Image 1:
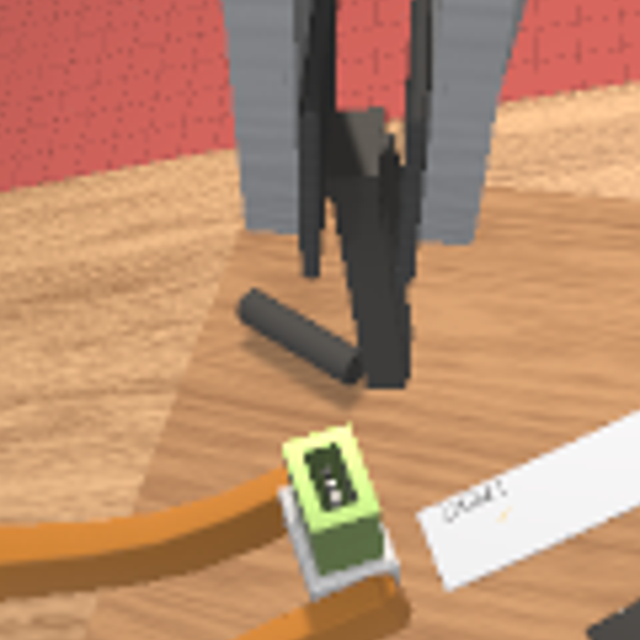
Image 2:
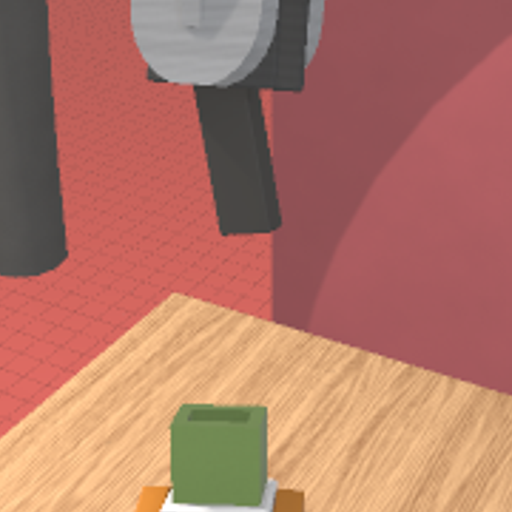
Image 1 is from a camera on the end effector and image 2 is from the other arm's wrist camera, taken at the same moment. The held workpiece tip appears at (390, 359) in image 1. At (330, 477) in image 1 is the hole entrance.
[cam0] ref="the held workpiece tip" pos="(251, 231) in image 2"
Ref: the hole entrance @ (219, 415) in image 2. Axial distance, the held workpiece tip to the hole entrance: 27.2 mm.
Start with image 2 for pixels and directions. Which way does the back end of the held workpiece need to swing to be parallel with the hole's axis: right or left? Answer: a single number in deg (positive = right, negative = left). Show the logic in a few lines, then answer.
Tip at (251, 231)
20 mm back along its center line: (228, 102)
If it were straight, that would be at (250, 100)
The difference has a component of 21.4 px left
At about 6.67 px/mm, that's 21.4 / 6.67 = 3.2 mm
Its back end leans asin(3.2 / 20) = 9° that way, so its tip points right
Answer: +9
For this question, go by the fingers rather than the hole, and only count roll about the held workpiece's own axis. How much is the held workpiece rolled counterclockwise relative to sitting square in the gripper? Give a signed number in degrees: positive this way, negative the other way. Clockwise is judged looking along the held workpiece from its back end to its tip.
-1
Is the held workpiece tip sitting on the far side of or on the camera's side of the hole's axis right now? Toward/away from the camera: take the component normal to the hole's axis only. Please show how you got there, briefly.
Image 2: tip at (251, 231), hole at (219, 415)
Image 1: tip at (390, 359), hole at (330, 477)
Let g be the gap along the axis, d the offset away from image 2's camera, and s the offset to the right in image 2
s ≈ 5.3 mm
In image 2 it looks 27.7 mm out along the axis: 0.93 g + 0.36 d - 0.01 s = 27.7
In image 1 it looks 8.0 mm across the axis (right is positive): 0.95 d + 0.32 s = 8.0
Solving: g = 27.3 mm, d = 6.6 mm
Answer: far side
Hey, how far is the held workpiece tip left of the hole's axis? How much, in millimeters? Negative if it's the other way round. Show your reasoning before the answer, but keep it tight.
Tip at (251, 231), hole at (219, 415)
Gap along the axis ≈ 27.2 mm
Pushed straight in, it lands at (253, 399)
Its miss has a component of 34.0 px right
Scale that way ≈ 6.44 px/mm
Offset = 34.0 / 6.44 = 5.3 mm
Answer: -5.3
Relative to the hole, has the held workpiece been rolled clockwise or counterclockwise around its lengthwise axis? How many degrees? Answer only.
clockwise, 22°
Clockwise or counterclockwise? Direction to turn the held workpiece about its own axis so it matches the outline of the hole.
counterclockwise
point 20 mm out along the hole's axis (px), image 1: (317, 386)
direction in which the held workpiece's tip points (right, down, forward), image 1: [0.15, 0.71, 0.69]
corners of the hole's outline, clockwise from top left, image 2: (192, 408), (251, 410), (247, 422), (186, 420)
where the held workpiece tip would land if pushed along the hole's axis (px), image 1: (397, 487)
